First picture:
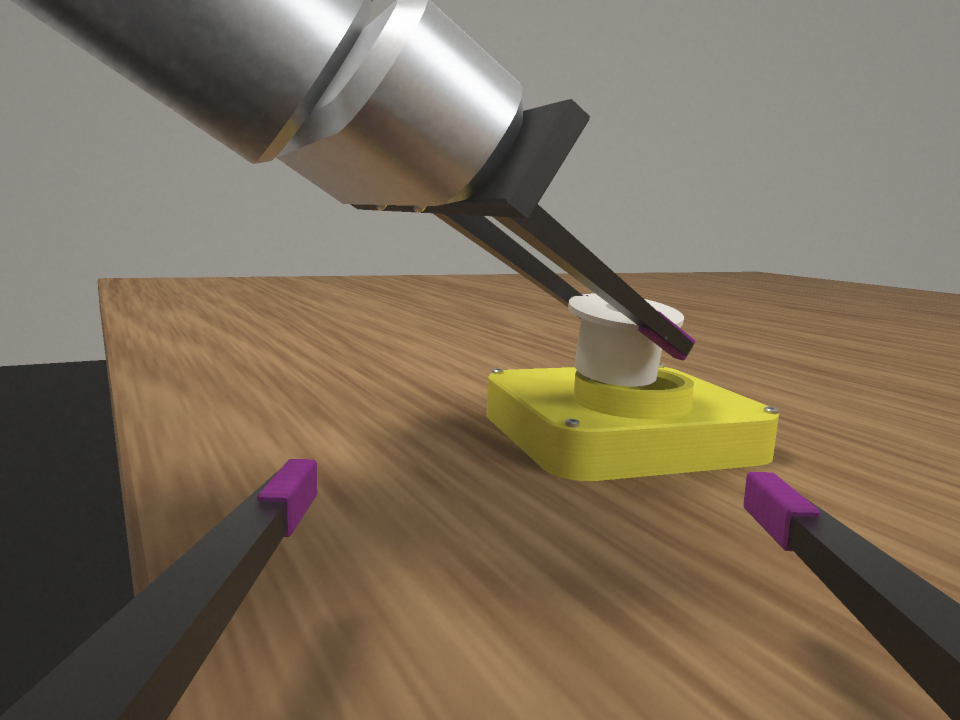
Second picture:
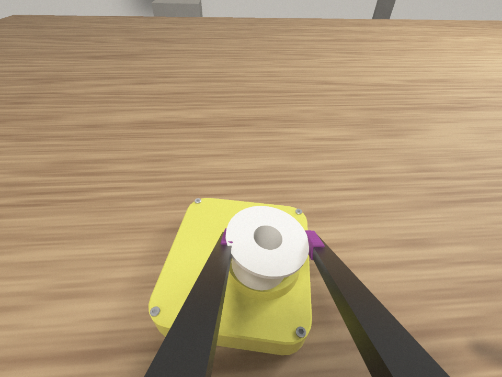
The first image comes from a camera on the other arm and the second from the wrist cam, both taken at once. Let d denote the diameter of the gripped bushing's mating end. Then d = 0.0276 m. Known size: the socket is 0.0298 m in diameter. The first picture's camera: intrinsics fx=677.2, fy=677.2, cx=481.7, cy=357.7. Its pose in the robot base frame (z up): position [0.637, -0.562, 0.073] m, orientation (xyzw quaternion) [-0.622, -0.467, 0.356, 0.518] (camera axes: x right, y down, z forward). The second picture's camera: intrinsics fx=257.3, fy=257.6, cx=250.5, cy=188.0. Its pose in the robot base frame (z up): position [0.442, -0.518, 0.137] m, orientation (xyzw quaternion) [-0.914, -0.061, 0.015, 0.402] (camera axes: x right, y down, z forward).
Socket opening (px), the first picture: (633, 377)
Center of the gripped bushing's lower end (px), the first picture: (615, 370)
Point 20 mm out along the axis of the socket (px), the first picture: (638, 318)
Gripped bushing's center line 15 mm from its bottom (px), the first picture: (622, 328)
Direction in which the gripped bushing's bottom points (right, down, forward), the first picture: [-0.10, 0.94, 0.33]
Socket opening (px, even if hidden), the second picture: (263, 255)
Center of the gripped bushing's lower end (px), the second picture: (259, 263)
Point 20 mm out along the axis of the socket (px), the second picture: (266, 231)
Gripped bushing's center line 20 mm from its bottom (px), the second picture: (267, 239)
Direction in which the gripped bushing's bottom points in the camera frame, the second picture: [-0.16, 0.72, 0.67]
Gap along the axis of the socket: 2.1 mm
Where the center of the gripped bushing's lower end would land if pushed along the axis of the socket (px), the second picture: (258, 265)
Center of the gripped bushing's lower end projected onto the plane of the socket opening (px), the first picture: (614, 376)
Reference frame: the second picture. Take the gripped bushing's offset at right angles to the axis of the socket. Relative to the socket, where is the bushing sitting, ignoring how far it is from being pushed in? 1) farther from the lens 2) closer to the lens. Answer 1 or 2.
2
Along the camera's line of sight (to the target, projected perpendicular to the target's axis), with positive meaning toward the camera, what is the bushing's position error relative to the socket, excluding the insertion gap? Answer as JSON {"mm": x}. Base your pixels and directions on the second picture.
{"mm": 6.2}
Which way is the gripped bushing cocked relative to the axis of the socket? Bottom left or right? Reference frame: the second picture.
Left
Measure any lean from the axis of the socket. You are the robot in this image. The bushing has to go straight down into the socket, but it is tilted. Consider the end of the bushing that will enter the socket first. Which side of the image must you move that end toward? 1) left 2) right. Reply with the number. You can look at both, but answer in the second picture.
2
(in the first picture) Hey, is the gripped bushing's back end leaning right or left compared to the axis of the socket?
Right
